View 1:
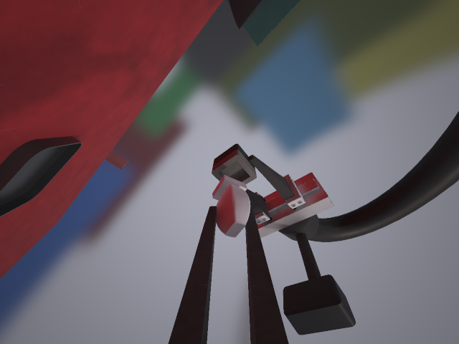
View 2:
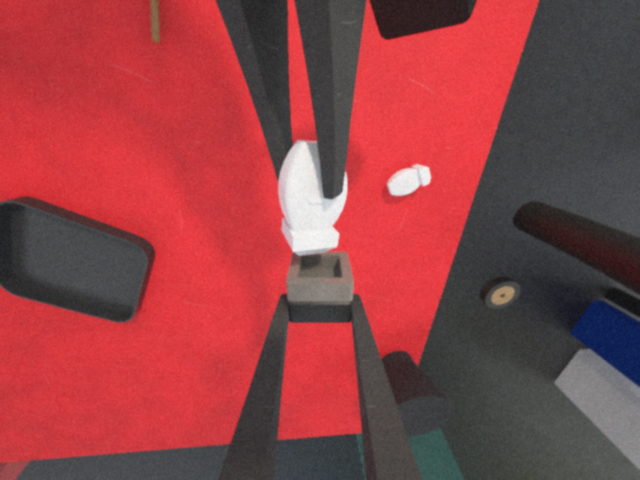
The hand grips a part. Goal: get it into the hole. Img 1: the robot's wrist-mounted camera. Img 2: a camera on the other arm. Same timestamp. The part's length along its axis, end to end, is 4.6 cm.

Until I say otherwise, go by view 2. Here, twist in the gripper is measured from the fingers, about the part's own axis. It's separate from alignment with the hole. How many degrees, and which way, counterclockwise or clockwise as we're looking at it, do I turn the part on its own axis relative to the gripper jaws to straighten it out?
29 degrees counterclockwise

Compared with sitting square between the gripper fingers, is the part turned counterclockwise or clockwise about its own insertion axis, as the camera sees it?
Clockwise

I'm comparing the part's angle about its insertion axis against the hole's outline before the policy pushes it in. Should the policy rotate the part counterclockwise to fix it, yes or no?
No.

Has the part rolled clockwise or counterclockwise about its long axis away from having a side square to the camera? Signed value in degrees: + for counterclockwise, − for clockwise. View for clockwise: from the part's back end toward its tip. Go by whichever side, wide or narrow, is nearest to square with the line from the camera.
21

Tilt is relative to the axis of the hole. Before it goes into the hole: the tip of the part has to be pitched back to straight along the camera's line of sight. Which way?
Toward the lens

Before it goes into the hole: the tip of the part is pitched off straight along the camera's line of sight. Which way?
Away from the lens
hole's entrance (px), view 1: [234, 174]
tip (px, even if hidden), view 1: [228, 184]
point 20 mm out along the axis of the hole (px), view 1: [234, 189]
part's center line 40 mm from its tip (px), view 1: [233, 221]
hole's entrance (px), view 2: [319, 265]
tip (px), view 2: [307, 247]
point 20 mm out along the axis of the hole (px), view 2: [319, 227]
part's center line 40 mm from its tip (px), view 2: [315, 159]
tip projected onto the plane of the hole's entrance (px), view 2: [307, 265]
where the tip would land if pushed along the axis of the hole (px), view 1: [228, 178]
